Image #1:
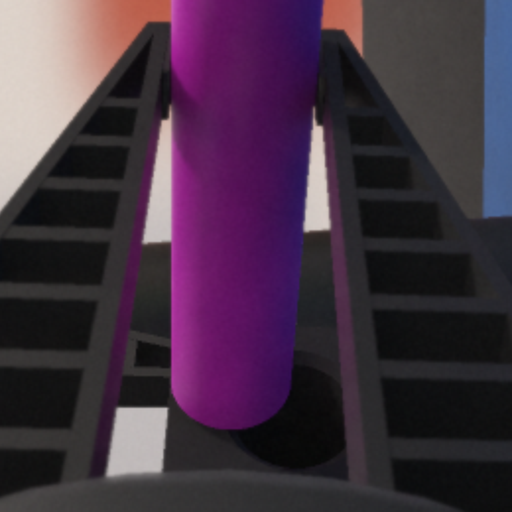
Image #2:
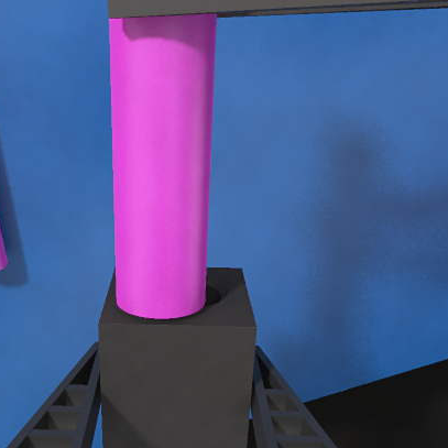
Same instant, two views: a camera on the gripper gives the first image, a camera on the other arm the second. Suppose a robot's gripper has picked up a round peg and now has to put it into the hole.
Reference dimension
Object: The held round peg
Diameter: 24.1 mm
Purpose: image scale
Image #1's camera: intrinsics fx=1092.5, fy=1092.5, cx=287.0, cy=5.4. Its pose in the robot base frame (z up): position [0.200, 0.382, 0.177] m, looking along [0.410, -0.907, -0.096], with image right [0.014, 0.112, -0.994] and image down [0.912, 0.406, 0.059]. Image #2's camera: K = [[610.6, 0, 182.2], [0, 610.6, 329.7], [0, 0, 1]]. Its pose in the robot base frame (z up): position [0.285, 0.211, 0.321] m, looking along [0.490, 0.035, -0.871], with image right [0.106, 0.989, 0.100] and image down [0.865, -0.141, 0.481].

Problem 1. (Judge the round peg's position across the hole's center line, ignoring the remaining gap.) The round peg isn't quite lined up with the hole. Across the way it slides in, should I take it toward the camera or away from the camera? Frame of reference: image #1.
toward
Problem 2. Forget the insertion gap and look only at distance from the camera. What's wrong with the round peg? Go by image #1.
Too far from the camera.
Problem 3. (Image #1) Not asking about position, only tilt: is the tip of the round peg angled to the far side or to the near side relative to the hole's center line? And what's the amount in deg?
0.2 degrees to the near side
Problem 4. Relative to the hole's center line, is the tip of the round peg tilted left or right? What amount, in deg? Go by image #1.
0.1 degrees left
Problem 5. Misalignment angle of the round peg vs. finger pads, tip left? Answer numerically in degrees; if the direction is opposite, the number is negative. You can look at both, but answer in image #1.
0.1
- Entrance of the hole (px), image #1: (294,407)
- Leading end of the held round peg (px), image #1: (231,378)
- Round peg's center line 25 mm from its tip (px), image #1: (234,289)
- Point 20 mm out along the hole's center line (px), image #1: (300,337)
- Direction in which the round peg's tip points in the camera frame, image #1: [-0.06, 0.85, 0.52]
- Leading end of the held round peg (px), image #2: (160,300)
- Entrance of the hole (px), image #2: (179,289)
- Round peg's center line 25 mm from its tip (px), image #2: (161,209)
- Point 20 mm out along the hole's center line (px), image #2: (181,222)
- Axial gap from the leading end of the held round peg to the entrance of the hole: 1.7 mm
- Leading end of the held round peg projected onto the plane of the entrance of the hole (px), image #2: (160,306)
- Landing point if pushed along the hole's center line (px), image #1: (230,384)
